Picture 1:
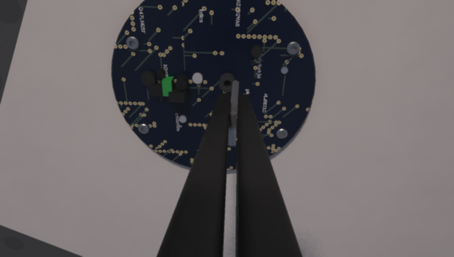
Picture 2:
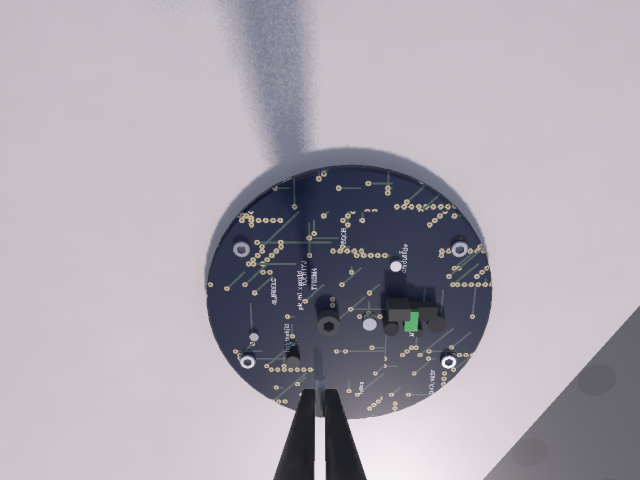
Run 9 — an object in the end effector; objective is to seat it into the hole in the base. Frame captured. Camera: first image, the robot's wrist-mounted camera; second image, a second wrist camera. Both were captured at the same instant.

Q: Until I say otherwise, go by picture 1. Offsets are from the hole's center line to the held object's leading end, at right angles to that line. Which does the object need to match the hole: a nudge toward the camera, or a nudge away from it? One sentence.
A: It needs a nudge away from the camera.

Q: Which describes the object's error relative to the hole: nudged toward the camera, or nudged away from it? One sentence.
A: It's nudged toward the camera.

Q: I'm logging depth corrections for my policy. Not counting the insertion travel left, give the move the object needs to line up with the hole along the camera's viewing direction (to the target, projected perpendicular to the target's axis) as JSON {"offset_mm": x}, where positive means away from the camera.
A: {"offset_mm": 4.1}

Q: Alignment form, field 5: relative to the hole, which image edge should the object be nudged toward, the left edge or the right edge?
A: Left edge

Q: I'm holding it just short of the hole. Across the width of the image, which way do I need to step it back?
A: To the left.

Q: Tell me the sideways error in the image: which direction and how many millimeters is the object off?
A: Right, 3.9 mm

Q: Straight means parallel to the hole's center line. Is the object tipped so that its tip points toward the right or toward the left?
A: Its tip points toward the right.

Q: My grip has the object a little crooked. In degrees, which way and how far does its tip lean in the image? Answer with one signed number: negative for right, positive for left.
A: -2°

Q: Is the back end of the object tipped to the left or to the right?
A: left
